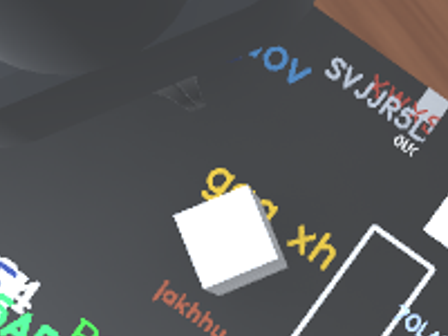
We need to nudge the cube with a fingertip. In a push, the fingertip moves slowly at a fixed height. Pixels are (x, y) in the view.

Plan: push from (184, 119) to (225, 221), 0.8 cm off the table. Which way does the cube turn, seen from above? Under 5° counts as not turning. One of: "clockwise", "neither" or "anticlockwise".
neither

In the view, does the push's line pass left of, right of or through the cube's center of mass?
Through it

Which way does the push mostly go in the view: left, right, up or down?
down
